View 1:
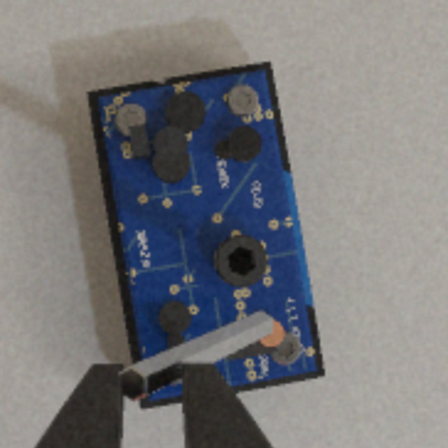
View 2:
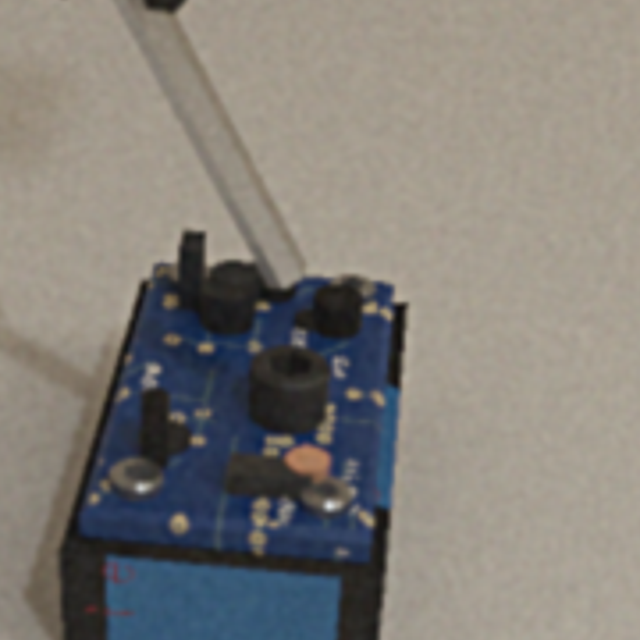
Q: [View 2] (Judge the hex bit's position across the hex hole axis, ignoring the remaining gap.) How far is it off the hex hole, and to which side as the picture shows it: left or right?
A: 0.6 mm to the left
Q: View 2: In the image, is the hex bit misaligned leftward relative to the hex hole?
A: Yes
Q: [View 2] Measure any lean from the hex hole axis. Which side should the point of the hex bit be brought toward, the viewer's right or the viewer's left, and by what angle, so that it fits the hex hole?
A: The viewer's left, 29°
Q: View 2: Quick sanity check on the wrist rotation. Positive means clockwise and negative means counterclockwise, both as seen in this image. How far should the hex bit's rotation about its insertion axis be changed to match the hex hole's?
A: -9°
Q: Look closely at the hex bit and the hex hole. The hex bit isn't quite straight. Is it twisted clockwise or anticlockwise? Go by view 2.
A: clockwise
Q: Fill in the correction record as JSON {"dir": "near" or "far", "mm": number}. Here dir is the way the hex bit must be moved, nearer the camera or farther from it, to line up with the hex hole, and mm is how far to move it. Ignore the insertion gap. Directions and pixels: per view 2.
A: {"dir": "far", "mm": 10.1}
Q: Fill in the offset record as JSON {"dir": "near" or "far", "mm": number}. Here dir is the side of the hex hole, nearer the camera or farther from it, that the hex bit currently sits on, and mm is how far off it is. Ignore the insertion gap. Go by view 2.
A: {"dir": "near", "mm": 10.1}
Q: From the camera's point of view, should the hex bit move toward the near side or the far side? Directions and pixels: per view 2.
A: Toward the far side.
